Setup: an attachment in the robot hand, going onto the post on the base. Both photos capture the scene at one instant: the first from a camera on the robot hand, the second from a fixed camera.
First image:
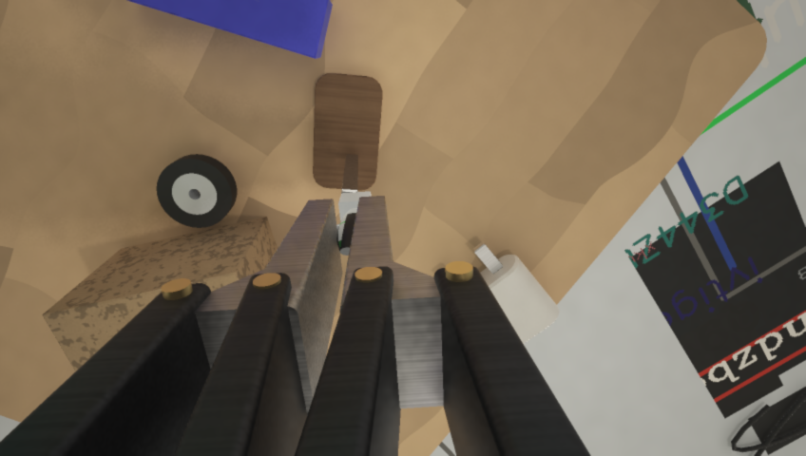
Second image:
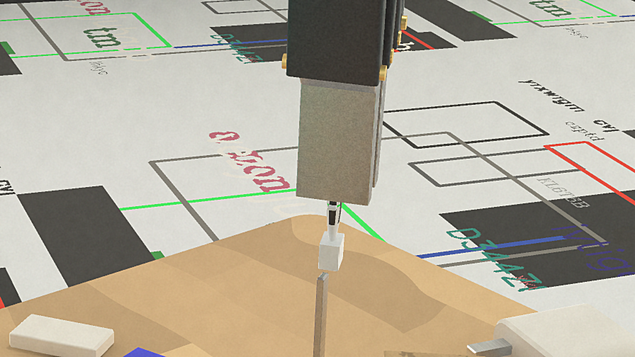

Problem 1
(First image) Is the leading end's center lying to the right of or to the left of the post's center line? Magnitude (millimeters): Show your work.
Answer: Leading end at (356, 201), post at (349, 193)
Gap along the axis ≈ 3.3 mm
Pushed straight on, it lands at (356, 198)
Its miss has a component of 7.6 px to the right
Scale that way ≈ 2.98 px/mm
Offset = 7.6 / 2.98 = 2.6 mm
Answer: Right, 2.6 mm

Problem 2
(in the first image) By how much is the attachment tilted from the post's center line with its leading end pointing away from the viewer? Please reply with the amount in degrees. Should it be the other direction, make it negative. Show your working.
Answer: If it were straight, the attachment would be seen about 18° from end-on
It's seen about 20° from end-on
Its rear end leans 20 - 18 = 2° away from the viewer, so its leading end points toward the viewer
Answer: -2

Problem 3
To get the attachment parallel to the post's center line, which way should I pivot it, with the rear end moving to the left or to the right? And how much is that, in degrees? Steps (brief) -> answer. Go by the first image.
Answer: Leading end at (356, 201)
30 mm back along its center line: (349, 238)
If it were straight, that would be at (356, 235)
The difference has a component of 6.6 px to the left
At about 3.7 px/mm, that's 6.6 / 3.7 = 1.8 mm
Its rear end leans asin(1.8 / 30) = 3° that way, so its leading end points to the right
Answer: Right, 3°

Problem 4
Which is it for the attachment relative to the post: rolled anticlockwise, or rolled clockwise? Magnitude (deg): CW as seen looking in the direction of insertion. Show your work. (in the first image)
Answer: Across its leading end, its midline runs from (342, 202) to (371, 200)
Matched to the post, that would run from (342, 200) to (371, 202)
So it's rolled about 9° anticlockwise
Answer: Anticlockwise, 9°

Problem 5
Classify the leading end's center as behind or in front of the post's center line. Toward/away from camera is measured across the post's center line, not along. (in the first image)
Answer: Behind
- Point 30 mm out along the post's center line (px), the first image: (347, 225)
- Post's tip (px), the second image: (322, 275)
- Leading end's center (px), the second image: (330, 263)
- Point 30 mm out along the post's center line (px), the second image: (327, 189)
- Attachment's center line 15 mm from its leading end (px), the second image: (333, 223)
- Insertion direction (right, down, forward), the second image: [-0.04, 0.93, 0.37]
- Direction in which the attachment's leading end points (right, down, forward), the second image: [-0.05, 0.90, 0.43]
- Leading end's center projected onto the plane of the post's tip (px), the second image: (329, 272)

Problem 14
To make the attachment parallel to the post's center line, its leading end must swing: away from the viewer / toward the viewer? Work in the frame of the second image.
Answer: Toward

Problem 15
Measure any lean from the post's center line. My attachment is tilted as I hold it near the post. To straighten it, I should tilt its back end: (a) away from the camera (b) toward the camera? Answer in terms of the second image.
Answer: a

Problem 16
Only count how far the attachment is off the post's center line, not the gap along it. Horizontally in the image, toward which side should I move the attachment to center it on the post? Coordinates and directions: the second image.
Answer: The left.
